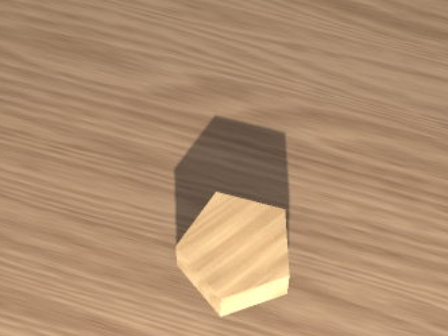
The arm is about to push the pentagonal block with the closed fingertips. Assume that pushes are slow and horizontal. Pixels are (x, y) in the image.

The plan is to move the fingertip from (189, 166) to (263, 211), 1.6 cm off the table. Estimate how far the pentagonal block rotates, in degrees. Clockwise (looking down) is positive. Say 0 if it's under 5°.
11
